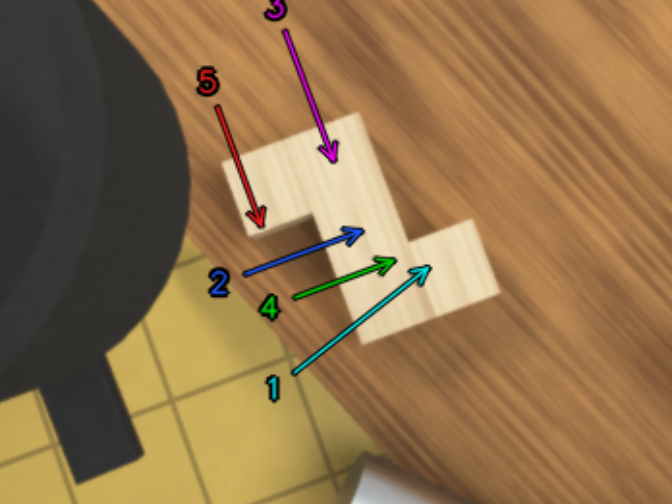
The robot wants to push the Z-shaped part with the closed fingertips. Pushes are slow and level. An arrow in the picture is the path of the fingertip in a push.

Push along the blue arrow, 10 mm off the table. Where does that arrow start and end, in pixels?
From [245, 274] to [360, 231]

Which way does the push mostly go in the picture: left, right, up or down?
right

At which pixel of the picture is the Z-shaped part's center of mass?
[359, 229]

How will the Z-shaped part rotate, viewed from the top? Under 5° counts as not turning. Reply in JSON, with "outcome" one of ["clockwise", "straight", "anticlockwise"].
{"outcome": "straight"}
